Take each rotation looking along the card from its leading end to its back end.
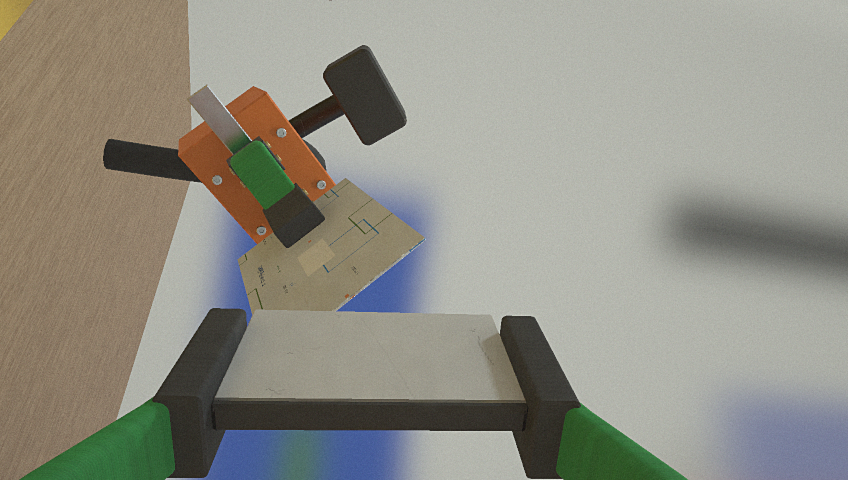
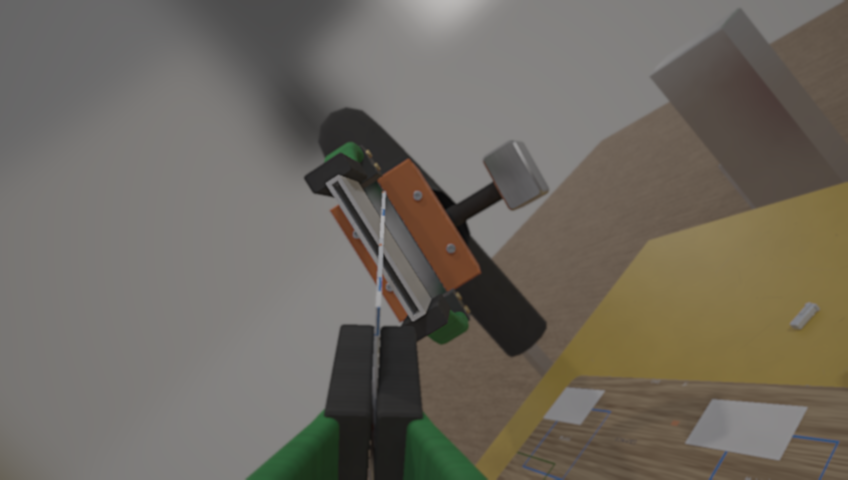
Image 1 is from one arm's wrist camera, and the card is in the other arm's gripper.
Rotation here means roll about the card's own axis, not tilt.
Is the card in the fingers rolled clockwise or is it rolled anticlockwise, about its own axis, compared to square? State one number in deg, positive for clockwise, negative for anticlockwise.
0
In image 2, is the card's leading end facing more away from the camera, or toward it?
away
